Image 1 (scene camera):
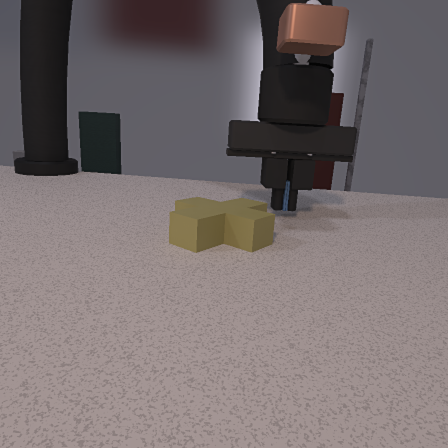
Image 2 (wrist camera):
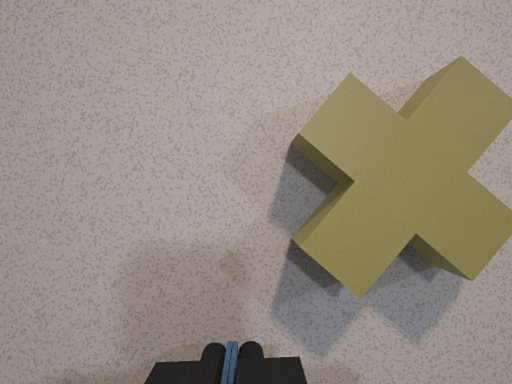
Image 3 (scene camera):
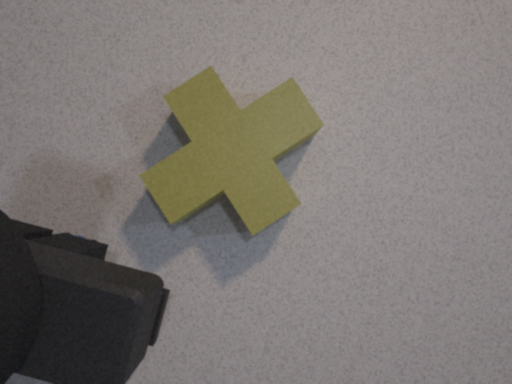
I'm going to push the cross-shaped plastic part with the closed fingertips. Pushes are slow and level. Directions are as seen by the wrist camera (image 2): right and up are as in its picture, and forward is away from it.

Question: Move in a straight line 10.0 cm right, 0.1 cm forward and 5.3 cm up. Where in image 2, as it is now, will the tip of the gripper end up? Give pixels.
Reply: (490, 227)

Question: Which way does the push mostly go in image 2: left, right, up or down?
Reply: right

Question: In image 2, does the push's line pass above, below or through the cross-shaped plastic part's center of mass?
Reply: Below it

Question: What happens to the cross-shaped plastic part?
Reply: It slides, and turns counterclockwise by about 55° (seen from above).
